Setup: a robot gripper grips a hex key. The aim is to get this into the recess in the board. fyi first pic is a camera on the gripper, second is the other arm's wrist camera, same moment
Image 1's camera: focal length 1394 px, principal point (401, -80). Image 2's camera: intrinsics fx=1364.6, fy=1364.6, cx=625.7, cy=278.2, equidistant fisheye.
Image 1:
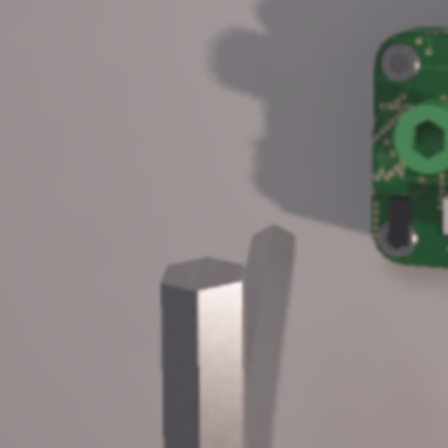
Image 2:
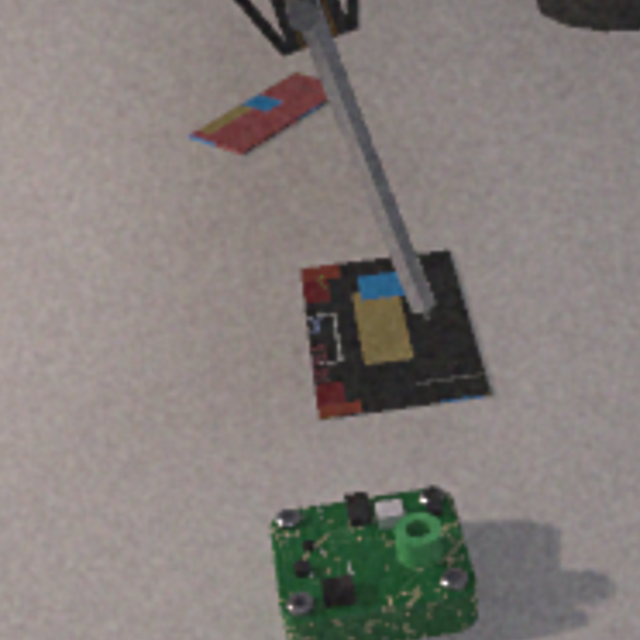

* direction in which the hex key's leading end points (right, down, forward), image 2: [0.26, 0.83, 0.50]
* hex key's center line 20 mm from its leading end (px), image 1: (263, 308)
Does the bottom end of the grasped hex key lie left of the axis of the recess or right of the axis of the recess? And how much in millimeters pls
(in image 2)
6.3 mm right
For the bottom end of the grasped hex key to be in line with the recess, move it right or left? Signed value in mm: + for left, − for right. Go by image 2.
6.3
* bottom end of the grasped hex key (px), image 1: (273, 246)
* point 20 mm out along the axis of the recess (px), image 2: (411, 469)
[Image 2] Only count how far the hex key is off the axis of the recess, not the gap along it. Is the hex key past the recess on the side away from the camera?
Yes
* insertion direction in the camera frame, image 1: [0.22, -0.01, 0.97]
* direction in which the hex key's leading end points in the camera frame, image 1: [-0.03, -0.13, 0.99]
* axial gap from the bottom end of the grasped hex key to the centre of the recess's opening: 64.6 mm
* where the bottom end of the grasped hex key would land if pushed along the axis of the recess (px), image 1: (389, 159)
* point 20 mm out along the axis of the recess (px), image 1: (401, 159)
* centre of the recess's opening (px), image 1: (427, 139)
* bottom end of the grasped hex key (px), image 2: (423, 306)
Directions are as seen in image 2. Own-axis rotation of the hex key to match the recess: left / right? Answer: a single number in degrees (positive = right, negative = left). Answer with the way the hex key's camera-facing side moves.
0
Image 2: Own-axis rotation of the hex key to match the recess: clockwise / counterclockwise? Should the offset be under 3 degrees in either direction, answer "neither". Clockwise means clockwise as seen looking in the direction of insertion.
neither
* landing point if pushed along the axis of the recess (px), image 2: (441, 514)
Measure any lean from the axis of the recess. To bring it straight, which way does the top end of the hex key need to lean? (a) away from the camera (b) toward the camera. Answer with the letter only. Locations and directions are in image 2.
b
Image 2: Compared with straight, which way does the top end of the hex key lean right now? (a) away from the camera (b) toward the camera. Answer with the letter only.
a
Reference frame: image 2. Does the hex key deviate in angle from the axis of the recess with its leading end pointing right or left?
right
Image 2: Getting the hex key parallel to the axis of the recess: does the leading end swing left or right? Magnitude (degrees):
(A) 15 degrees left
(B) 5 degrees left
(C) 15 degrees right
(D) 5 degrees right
A
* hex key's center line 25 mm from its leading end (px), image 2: (386, 212)
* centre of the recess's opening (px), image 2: (417, 528)
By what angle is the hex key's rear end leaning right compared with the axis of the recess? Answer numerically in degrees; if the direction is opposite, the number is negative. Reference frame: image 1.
15
